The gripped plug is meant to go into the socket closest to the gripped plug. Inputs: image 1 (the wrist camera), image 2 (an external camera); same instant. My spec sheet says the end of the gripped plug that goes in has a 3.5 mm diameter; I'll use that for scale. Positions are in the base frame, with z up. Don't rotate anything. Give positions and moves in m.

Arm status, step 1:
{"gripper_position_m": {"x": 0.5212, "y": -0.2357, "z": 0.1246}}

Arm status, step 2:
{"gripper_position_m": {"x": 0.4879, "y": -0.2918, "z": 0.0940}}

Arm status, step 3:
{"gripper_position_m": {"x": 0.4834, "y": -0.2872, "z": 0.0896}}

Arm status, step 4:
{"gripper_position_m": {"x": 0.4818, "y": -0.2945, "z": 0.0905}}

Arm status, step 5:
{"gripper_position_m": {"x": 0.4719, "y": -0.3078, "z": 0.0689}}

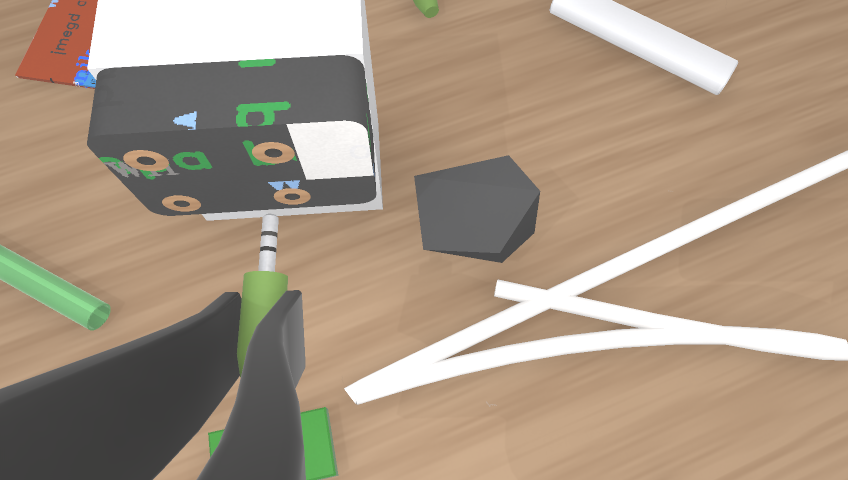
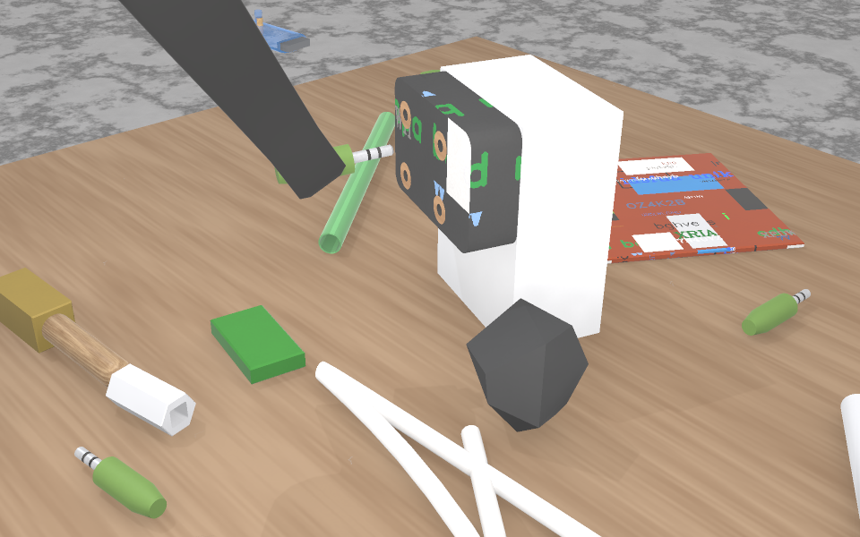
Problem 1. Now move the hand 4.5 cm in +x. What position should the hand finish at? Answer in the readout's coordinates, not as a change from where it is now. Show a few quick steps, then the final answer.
Now at {"x": 0.4719, "y": -0.3078, "z": 0.0689}
Move by {"x": 0.0450, "y": 0.0000, "z": 0.0000}
x: 0.4719 + 0.0450 = 0.5169
y: -0.3078 + 0.0000 = -0.3078
z: 0.0689 + 0.0000 = 0.0689
So: {"x": 0.5169, "y": -0.3078, "z": 0.0689}
